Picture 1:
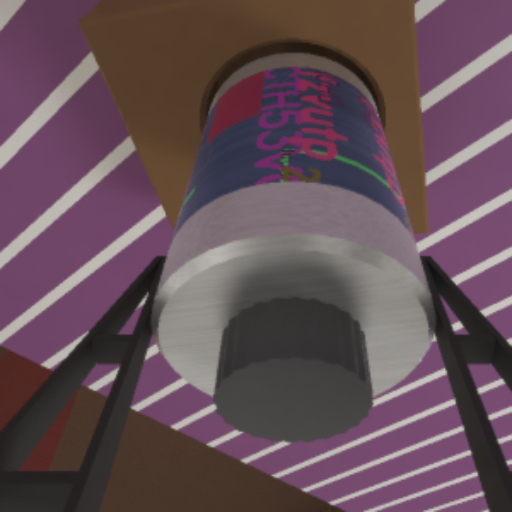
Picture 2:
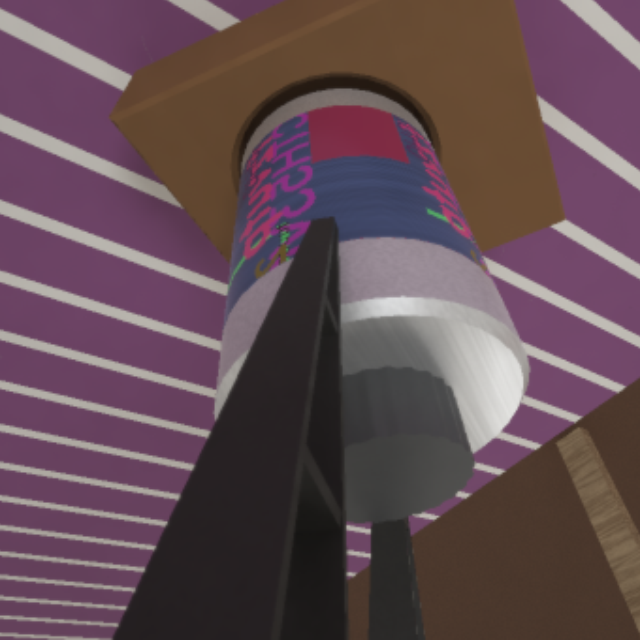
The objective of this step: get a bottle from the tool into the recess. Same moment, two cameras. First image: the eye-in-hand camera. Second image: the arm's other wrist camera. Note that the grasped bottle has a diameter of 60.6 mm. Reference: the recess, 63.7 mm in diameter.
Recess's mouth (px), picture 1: (292, 124)
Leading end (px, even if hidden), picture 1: (293, 126)
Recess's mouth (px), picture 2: (338, 170)
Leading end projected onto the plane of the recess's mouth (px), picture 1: (293, 124)
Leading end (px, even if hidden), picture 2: (338, 172)
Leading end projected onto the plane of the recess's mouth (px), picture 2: (338, 170)
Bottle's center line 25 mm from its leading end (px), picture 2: (346, 223)
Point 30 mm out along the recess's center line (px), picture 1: (292, 178)
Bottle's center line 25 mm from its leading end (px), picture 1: (293, 171)
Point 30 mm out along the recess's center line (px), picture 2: (348, 231)
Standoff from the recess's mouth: 1.5 mm
